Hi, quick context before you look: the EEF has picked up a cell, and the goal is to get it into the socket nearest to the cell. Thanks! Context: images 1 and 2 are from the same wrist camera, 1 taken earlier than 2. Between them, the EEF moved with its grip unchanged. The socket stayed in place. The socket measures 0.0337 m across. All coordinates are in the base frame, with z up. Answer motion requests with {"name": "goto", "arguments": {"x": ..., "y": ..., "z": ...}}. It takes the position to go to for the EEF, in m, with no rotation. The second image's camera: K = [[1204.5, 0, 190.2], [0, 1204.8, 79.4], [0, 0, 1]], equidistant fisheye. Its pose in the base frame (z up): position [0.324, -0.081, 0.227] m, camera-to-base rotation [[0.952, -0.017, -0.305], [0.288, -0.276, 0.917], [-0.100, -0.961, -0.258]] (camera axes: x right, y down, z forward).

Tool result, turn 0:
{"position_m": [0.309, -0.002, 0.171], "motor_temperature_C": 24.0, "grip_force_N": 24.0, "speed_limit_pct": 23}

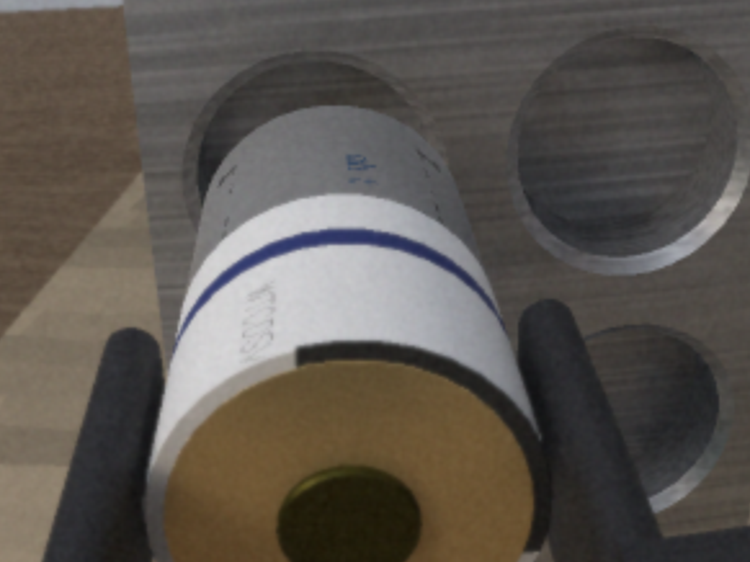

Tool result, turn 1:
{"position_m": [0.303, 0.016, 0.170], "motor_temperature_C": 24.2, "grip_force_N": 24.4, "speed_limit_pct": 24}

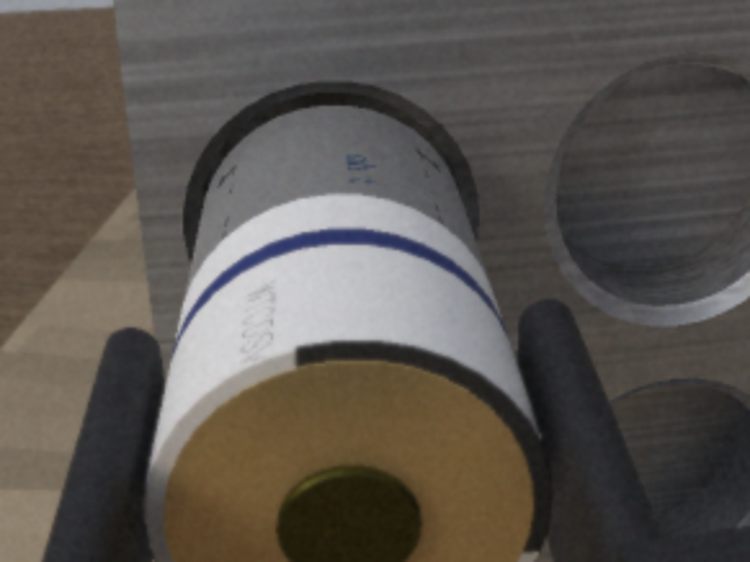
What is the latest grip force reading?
24.4 N

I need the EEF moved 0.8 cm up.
{"name": "goto", "arguments": {"x": 0.303, "y": 0.016, "z": 0.178}}

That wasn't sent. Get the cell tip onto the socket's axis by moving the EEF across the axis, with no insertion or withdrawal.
{"name": "goto", "arguments": {"x": 0.303, "y": 0.016, "z": 0.170}}
